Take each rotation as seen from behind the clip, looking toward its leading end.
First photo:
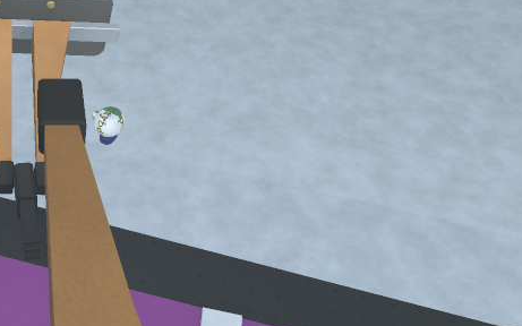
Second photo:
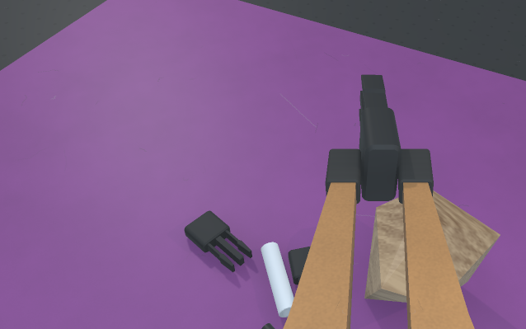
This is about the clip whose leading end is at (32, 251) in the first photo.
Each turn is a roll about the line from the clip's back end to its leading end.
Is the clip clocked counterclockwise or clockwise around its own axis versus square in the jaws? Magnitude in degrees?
clockwise, 4.6°
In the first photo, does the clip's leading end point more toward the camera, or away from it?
toward
